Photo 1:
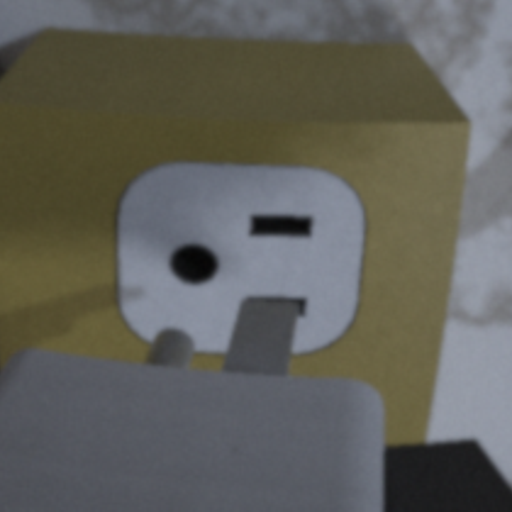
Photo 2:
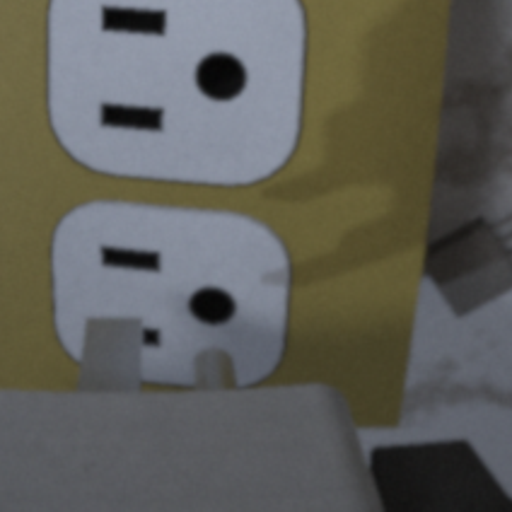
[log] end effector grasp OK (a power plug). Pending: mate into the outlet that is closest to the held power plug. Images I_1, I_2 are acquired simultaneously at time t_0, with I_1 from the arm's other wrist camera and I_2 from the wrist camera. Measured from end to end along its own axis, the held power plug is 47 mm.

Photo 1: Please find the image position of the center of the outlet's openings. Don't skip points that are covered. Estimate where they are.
x=239, y=266

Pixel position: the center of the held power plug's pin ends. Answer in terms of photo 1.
x=225, y=346

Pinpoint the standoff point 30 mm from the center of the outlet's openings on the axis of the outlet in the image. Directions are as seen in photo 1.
x=241, y=406

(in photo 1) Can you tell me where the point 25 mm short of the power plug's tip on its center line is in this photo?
x=182, y=489

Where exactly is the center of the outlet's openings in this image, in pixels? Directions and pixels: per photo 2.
x=168, y=302

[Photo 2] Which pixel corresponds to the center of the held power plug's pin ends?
x=162, y=362

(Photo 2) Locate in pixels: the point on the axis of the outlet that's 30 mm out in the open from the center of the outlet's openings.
x=129, y=442

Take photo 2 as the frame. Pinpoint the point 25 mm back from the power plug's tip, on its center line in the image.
x=166, y=508

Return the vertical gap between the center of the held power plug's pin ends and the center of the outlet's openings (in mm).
16.5 mm

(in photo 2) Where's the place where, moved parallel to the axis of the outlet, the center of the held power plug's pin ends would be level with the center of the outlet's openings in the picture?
x=180, y=293

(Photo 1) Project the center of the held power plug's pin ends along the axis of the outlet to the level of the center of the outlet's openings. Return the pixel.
x=226, y=276

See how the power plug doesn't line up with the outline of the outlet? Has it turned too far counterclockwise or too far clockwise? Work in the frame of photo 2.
counterclockwise

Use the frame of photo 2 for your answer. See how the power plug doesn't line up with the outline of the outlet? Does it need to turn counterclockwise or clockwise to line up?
clockwise

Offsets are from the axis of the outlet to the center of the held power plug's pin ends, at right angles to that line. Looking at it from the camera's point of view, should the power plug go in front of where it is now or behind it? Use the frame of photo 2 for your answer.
behind

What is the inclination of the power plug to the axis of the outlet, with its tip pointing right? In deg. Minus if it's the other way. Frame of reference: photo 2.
-9

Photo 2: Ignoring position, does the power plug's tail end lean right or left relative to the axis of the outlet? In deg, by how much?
Right, 9°
